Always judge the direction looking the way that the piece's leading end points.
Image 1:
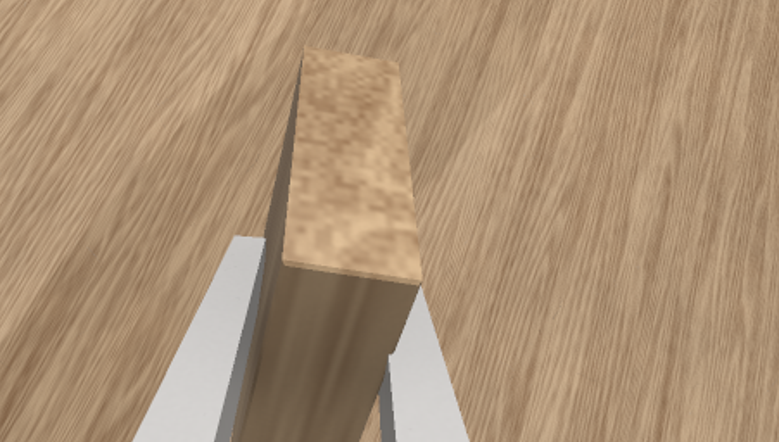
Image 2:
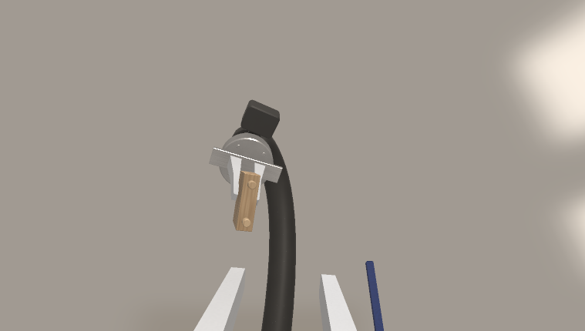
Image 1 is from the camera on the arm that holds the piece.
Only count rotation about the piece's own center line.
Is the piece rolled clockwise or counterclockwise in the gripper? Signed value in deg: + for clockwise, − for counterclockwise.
8
